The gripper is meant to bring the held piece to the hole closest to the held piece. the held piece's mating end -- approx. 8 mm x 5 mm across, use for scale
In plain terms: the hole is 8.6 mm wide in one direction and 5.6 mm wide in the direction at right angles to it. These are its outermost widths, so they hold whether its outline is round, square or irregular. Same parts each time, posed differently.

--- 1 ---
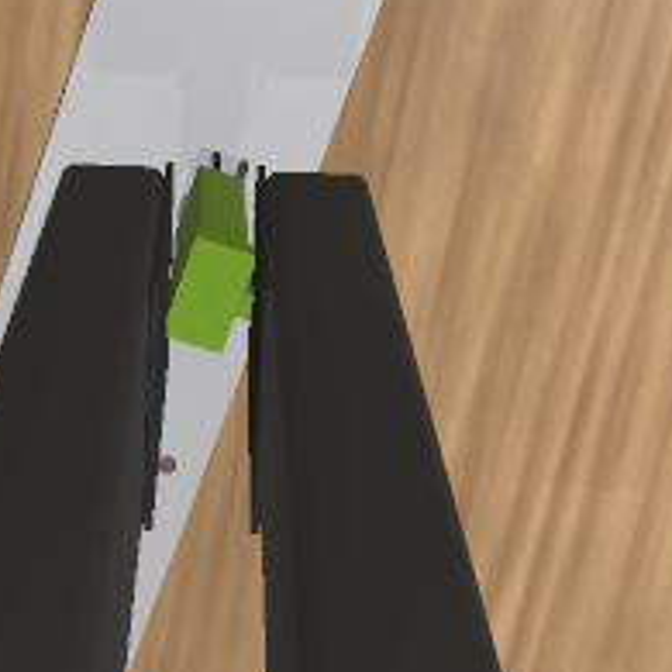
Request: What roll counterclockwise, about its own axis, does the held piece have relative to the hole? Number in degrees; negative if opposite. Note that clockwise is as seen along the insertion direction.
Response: 0
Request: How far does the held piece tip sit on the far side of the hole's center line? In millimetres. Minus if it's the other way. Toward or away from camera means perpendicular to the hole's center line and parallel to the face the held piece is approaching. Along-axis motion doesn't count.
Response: 0
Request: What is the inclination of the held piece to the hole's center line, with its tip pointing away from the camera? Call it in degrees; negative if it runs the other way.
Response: 0

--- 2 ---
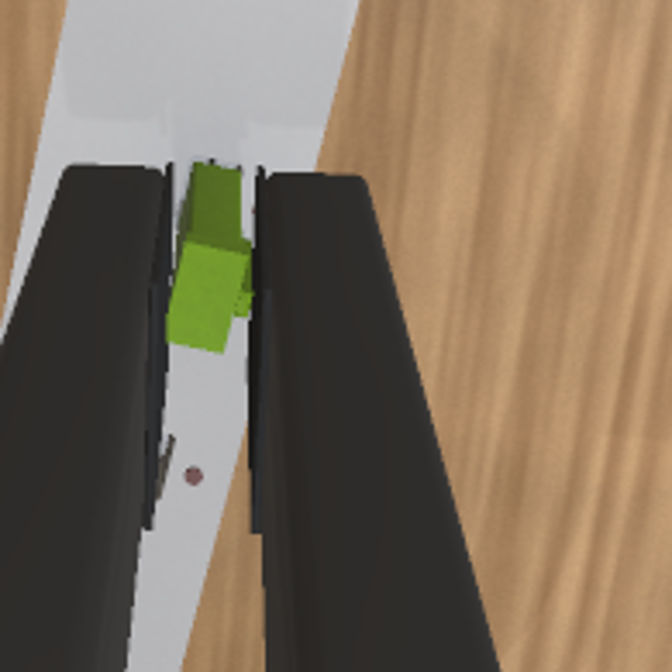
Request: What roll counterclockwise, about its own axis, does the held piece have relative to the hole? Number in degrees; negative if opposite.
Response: 0
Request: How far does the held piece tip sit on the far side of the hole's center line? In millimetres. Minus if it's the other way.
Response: 0
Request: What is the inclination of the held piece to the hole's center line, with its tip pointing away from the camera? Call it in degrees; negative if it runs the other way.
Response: 0

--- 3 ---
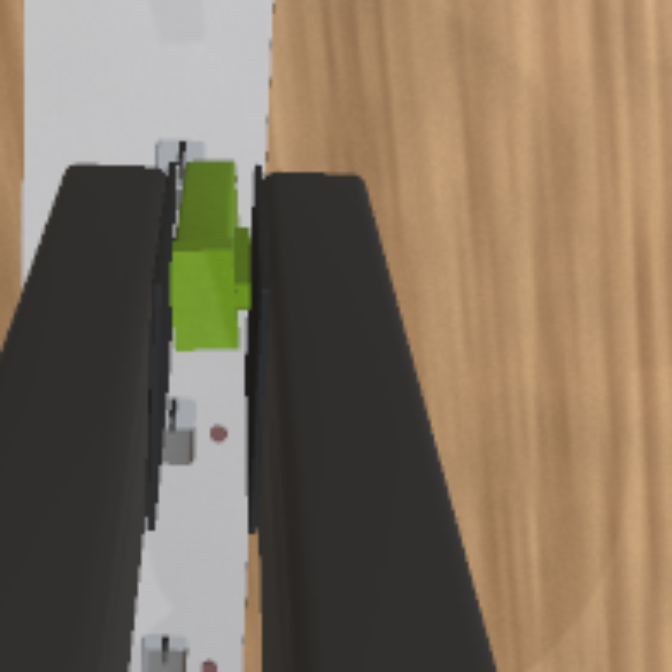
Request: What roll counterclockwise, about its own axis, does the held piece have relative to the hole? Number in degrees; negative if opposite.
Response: 6
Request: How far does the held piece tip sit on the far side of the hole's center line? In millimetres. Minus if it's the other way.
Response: -3
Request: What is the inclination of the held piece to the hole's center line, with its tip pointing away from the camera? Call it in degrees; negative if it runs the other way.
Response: -6

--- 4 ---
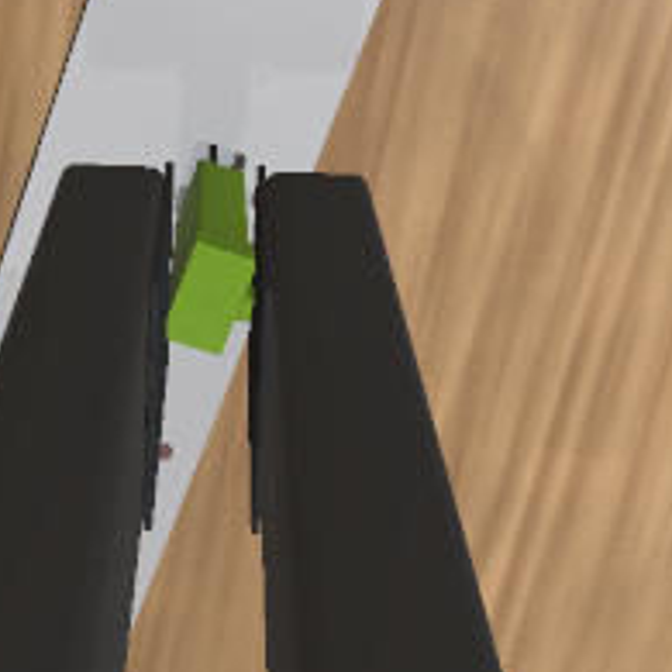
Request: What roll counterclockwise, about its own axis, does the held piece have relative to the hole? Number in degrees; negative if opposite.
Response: 0
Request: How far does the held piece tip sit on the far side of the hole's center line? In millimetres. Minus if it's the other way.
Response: 0
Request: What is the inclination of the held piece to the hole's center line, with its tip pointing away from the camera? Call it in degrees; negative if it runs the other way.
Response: 0

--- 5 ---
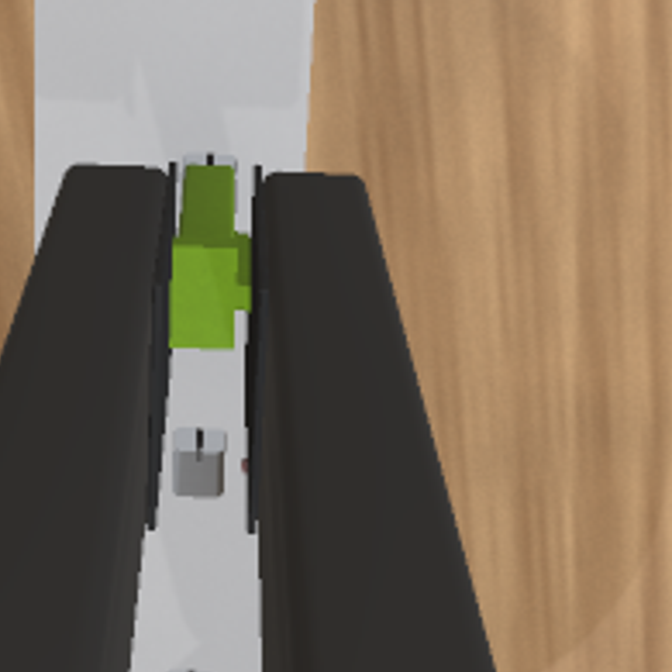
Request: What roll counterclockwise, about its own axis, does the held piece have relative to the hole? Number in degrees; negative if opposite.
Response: 0
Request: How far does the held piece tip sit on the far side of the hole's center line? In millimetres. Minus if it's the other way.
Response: 0
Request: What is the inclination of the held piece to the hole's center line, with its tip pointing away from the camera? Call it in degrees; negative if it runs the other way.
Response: 0

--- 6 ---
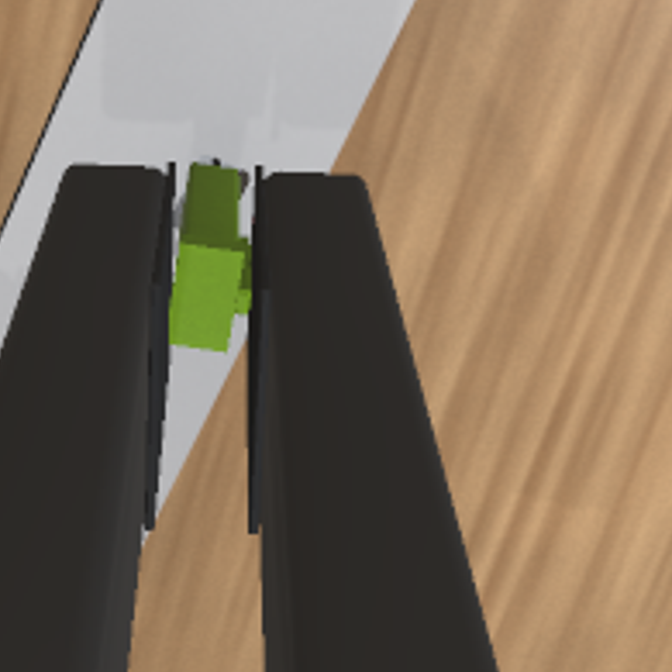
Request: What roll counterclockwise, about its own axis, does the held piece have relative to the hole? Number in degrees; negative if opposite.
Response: 15
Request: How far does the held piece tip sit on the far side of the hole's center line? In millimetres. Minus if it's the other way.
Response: 0
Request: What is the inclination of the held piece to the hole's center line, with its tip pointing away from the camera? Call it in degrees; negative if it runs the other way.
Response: 0

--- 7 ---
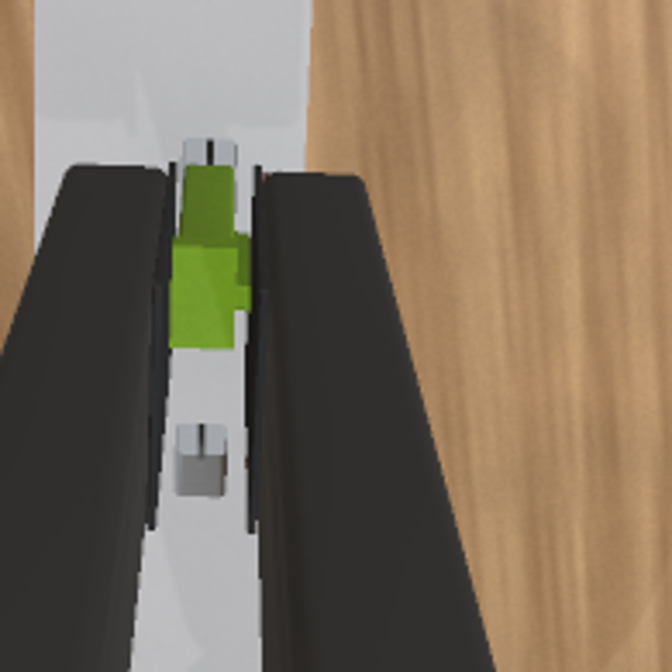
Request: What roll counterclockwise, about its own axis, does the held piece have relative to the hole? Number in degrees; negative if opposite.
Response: 0
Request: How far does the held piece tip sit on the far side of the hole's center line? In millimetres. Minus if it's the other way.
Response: 2
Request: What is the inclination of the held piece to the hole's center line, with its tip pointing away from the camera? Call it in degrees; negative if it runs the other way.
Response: -3
